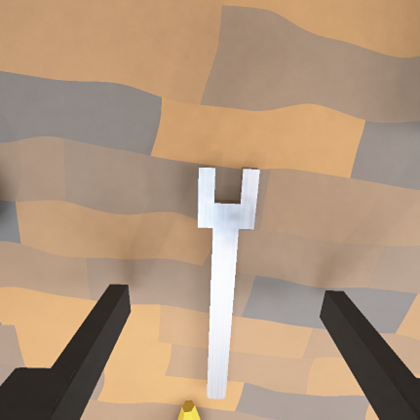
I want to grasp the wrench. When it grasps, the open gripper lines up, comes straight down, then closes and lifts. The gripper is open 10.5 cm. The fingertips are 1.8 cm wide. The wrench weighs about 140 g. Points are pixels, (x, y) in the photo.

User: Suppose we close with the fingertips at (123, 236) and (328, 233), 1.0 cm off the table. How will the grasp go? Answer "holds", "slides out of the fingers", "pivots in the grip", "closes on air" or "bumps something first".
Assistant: closes on air
